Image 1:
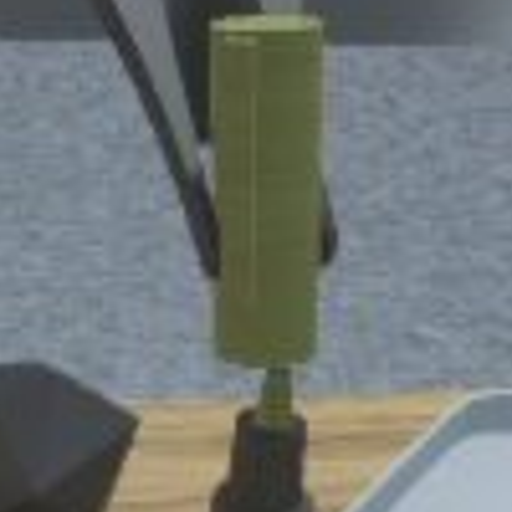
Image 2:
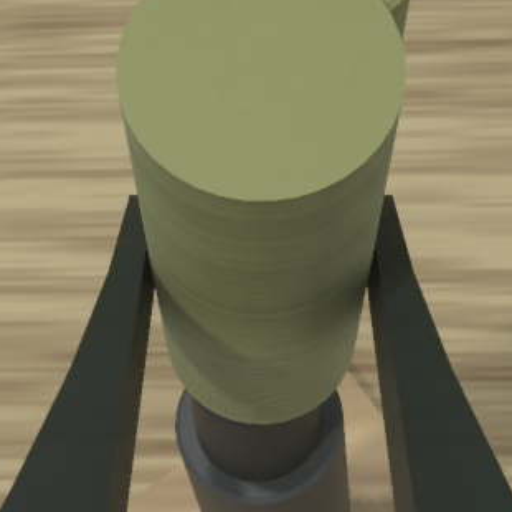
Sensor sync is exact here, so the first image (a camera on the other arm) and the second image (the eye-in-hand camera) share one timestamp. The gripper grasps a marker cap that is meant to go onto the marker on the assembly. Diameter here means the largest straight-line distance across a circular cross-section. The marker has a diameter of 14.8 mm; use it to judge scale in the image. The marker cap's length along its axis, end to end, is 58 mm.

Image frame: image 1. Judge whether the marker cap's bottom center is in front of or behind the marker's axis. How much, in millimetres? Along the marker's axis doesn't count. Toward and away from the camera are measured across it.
1 mm behind
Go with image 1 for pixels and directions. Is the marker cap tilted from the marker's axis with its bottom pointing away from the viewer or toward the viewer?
Toward
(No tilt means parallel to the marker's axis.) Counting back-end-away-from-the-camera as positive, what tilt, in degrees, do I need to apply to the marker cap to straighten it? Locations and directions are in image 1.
-4 degrees
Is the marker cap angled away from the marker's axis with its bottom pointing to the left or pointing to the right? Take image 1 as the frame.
Right
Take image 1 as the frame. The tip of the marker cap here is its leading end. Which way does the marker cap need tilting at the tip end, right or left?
Left
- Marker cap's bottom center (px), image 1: (265, 353)
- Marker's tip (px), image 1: (278, 369)
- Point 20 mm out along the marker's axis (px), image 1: (291, 264)
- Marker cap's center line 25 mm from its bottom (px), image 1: (265, 216)
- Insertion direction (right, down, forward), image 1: [-0.07, 0.87, 0.49]
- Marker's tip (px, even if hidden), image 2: (239, 327)
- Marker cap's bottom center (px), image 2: (260, 330)
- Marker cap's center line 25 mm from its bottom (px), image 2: (260, 242)
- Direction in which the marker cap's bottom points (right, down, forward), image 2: [0.00, 0.43, 0.90]
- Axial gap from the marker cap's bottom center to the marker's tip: 3 mm
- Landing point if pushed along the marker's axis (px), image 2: (262, 341)
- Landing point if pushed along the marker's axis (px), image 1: (263, 366)
